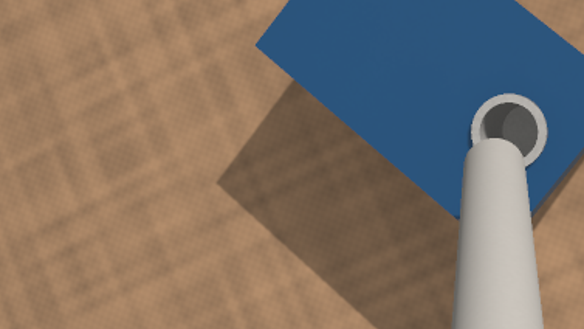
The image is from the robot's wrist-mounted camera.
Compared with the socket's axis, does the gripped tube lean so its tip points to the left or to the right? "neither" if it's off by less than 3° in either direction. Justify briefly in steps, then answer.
Tip at (494, 167)
30 mm back along its center line: (495, 245)
If it were straight, that would be at (457, 179)
The difference has a component of 35.8 px to the right
At about 6.98 px/mm, that's 35.8 / 6.98 = 5.1 mm
Its rear end leans asin(5.1 / 30) = 10° that way, so its tip points to the left
Final answer: Left
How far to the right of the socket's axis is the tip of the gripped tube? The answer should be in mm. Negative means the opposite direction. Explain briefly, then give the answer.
Tip at (494, 167), socket at (508, 132)
Gap along the axis ≈ 11.6 mm
Pushed straight in, it lands at (504, 163)
Its miss has a component of 3.8 px to the left
Scale that way ≈ 5.22 px/mm
Offset = 3.8 / 5.22 = 0.7 mm
Final answer: -0.7
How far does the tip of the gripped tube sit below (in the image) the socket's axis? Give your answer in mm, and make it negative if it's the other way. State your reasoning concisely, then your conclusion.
Tip at (494, 167), socket at (508, 132)
Gap along the axis ≈ 11.6 mm
Pushed straight in, it lands at (504, 163)
Its miss has a component of 31.6 px toward the bottom of the picture
Scale that way ≈ 5.31 px/mm
Offset = 31.6 / 5.31 = 6.0 mm
Final answer: 6.0
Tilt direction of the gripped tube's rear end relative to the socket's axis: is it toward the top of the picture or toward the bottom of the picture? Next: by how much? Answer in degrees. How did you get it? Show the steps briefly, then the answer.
Tip at (494, 167)
30 mm back along its center line: (495, 245)
If it were straight, that would be at (457, 179)
The difference has a component of 67.6 px toward the bottom of the picture
At about 7.18 px/mm, that's 67.6 / 7.18 = 9.4 mm
Its rear end leans asin(9.4 / 30) = 18° that way, so its tip points toward the top of the picture
Final answer: 18° down
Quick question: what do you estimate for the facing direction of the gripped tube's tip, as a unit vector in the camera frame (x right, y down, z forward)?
[-0.01, -0.26, 0.96]
